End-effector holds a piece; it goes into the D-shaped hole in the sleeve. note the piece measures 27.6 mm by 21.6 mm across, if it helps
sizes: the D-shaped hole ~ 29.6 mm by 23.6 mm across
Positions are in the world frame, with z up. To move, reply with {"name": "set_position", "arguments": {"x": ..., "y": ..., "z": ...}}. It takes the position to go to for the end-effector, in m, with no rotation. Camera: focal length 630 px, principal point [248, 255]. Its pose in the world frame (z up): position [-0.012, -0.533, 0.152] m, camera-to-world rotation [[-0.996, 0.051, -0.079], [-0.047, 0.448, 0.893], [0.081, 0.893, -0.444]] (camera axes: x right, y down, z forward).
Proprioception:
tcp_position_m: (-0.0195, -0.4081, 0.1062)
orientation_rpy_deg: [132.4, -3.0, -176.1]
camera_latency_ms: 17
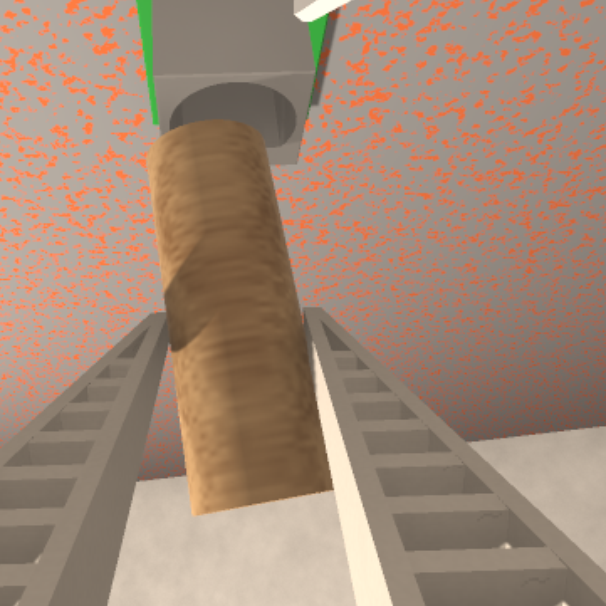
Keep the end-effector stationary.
{"name": "set_position", "arguments": {"x": -0.0195, "y": -0.4081, "z": 0.1062}}
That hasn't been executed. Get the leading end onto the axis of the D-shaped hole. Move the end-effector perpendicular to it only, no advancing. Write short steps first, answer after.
Now at (-0.0195, -0.4081, 0.1062)
Move by (-0.0066, -0.0026, 0.0000)
x: -0.0195 - 0.0066 = -0.0261
y: -0.4081 - 0.0026 = -0.4107
z: 0.1062 + 0.0000 = 0.1062
=> {"name": "set_position", "arguments": {"x": -0.0261, "y": -0.4107, "z": 0.1062}}
